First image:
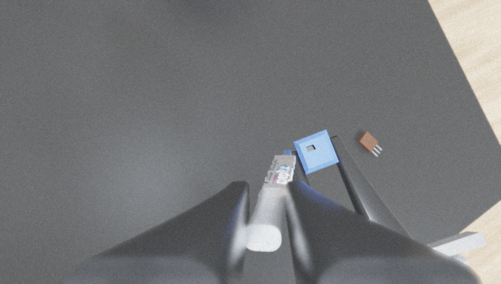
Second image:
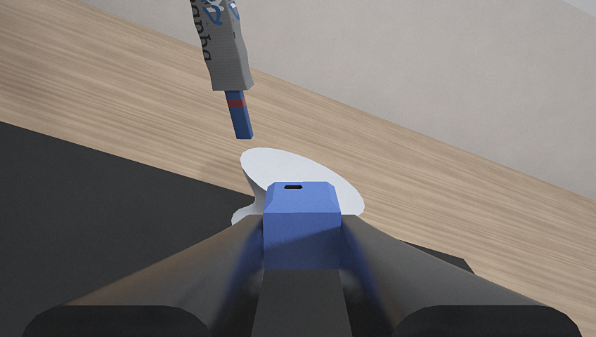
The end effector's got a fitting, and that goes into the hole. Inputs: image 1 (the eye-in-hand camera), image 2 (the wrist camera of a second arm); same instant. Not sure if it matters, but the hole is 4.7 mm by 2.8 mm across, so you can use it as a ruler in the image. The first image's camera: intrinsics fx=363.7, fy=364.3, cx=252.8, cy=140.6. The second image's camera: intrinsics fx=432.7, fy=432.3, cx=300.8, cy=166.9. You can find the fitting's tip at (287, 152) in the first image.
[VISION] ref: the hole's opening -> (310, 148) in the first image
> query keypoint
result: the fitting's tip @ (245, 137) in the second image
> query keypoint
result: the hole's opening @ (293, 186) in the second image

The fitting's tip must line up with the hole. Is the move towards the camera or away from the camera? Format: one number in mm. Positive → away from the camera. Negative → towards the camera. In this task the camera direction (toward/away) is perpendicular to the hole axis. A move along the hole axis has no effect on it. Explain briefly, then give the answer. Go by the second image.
Leading end at (245, 137), hole at (293, 186)
Gap along the axis ≈ 12.2 mm
Pushed straight in, it lands at (247, 184)
Its miss has a component of 3.6 px away from the camera
Scale that way ≈ 1.31 px/mm
Offset = 3.6 / 1.31 = 2.7 mm
Answer: -2.7

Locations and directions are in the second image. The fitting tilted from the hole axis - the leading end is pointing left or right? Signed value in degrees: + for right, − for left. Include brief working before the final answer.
Leading end at (245, 137)
30 mm back along its center line: (214, 9)
If it were straight, that would be at (240, 6)
The difference has a component of 24.0 px left
At about 4.67 px/mm, that's 24.0 / 4.67 = 5.1 mm
Its rear end leans asin(5.1 / 30) = 10° that way, so its leading end points right
Answer: 10

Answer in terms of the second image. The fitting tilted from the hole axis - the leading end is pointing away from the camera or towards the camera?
Away
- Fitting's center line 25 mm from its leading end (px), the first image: (282, 167)
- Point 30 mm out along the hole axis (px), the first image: (314, 145)
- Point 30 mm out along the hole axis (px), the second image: (292, 62)
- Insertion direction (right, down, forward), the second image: [0.00, 0.96, 0.29]
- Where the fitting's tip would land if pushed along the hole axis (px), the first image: (287, 152)
